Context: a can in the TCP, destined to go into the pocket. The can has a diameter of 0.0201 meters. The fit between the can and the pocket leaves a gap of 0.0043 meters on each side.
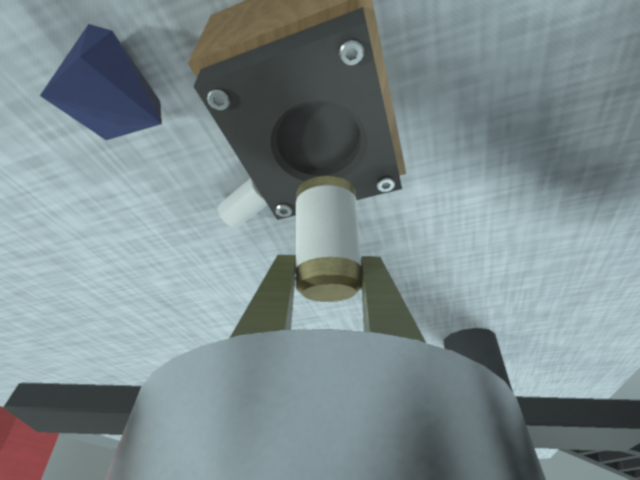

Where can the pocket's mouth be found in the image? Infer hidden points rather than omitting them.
(318,145)
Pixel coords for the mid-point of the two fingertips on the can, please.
(328,259)
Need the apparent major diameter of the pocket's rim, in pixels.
85 px
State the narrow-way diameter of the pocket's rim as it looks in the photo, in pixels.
72 px
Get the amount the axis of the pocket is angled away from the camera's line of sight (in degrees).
35.3 degrees
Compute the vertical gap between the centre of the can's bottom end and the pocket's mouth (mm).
10.1 mm
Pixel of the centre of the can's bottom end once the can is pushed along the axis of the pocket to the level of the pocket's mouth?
(325,170)
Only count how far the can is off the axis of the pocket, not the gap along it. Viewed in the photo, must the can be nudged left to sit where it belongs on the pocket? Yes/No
Yes
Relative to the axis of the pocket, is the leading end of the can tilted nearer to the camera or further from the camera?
Nearer
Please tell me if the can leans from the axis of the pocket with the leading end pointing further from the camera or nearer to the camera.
Nearer
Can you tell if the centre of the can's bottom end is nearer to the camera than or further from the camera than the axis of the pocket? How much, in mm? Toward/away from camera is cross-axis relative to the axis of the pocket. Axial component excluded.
Further, 10.4 mm
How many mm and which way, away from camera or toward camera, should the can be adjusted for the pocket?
10.4 mm toward the camera.
